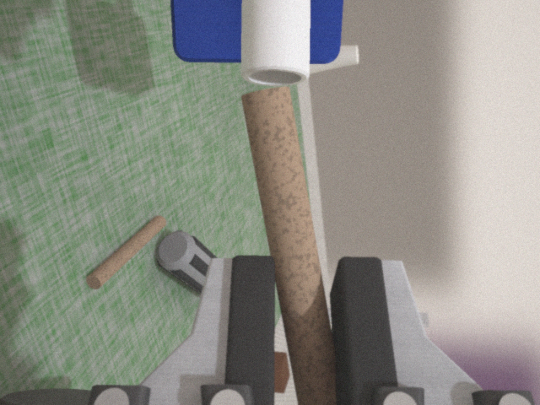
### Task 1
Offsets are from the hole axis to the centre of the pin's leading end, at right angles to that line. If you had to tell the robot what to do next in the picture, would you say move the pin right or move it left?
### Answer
I'd say move it right.

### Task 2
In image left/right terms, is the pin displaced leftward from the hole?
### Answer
Yes

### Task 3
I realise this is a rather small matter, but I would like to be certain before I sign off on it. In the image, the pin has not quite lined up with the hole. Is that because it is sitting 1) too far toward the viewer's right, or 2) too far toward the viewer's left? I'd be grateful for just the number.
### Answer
2

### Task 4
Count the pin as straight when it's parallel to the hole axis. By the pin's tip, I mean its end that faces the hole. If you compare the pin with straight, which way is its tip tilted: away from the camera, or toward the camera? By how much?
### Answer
Toward the camera, 7 degrees

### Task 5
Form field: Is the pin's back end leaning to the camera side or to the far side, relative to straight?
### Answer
The back end leans 7° to the far side.

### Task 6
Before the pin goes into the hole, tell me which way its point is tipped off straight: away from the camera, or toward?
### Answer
Toward

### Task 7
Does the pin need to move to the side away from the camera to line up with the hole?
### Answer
Yes

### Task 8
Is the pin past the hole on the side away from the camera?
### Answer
No

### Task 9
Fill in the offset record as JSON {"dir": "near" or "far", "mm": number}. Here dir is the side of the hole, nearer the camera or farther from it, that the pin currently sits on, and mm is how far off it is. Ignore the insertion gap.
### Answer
{"dir": "near", "mm": 4.6}

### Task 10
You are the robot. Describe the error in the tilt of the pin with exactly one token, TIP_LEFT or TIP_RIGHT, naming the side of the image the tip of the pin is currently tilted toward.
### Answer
TIP_LEFT

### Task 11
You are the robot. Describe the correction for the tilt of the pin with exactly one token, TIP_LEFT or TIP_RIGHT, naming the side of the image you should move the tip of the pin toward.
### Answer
TIP_RIGHT

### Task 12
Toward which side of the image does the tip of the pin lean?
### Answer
Left
